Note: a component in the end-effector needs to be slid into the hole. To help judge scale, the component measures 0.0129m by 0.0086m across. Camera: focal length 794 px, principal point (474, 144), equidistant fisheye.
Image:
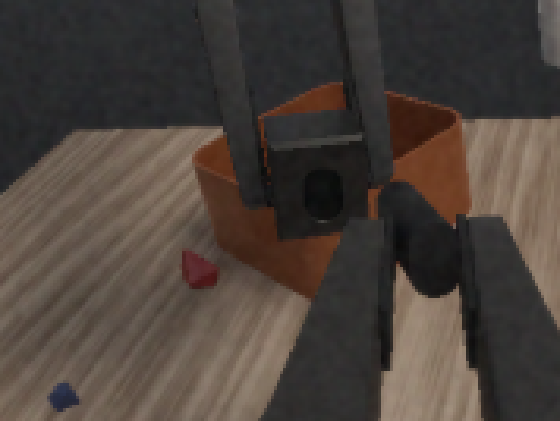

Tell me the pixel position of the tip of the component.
(398, 212)
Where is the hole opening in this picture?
(323, 195)
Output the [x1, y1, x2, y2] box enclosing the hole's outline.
[303, 168, 343, 221]
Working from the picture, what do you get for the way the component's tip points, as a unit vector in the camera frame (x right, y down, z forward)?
[-0.29, -0.17, 0.94]
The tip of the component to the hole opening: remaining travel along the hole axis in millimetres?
41 mm
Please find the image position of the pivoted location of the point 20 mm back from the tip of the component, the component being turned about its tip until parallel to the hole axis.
(422, 255)
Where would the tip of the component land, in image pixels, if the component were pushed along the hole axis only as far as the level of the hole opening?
(363, 149)
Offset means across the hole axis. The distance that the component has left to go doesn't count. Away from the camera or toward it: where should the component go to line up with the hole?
Away from it
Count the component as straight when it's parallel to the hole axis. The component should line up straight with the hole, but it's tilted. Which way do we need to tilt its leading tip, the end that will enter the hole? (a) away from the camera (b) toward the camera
b
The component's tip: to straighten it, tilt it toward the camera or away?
Toward, by 7°.
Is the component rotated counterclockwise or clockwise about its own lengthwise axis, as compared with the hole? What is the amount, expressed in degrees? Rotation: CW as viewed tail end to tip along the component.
1 deg clockwise
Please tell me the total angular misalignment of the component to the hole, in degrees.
7
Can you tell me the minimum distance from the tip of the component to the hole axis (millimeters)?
15
